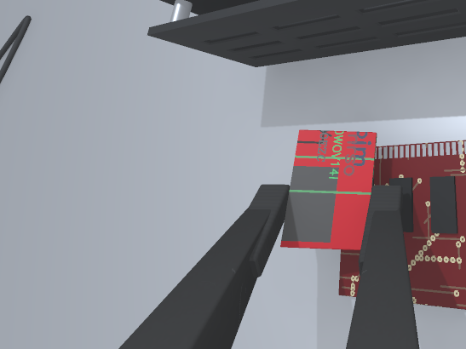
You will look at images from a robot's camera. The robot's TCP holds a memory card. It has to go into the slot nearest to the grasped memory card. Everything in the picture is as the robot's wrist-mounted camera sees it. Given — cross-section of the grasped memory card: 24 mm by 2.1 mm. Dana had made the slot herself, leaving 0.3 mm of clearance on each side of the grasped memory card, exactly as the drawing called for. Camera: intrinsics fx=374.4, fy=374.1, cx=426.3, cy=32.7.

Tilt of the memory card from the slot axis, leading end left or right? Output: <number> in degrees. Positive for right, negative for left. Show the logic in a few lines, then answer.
Leading end at (338, 131)
30 mm back along its center line: (325, 240)
If it were straight, that would be at (329, 239)
The difference has a component of 3.8 px left
At about 3.64 px/mm, that's 3.8 / 3.64 = 1.0 mm
Its back end leans asin(1.0 / 30) = 2° that way, so its leading end points right
Final answer: +2
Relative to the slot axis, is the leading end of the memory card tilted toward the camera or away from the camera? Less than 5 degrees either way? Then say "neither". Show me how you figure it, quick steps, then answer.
If it were straight, the memory card would be seen about 85° from end-on
It's seen about 82° from end-on
Its back end leans 85 - 82 = 3° toward the camera, so its leading end points away from the camera
Final answer: neither
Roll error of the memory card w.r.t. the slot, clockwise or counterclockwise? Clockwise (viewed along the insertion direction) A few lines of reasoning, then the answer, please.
Across its leading end, its midline runs from (300, 130) to (376, 132)
Matched to the slot, that would run from (308, 132) to (370, 130)
So it's rolled about 25° clockwise
Final answer: clockwise
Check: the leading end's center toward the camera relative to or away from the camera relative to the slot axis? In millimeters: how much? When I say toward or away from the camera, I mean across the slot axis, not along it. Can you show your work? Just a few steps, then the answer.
Leading end at (338, 131), slot at (346, 43)
Gap along the axis ≈ 29.1 mm
Pushed straight in, it lands at (346, 43)
Its miss has a component of 0.0 px toward the camera
Scale that way ≈ 0.92 px/mm
Offset = 0.0 / 0.92 = 0.0 mm
Final answer: 0.0 mm
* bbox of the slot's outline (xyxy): [314, 37, 379, 49]
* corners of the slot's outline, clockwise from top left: (314, 46), (374, 37), (379, 39), (320, 49)
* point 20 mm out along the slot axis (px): (340, 102)
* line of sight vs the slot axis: 72 degrees
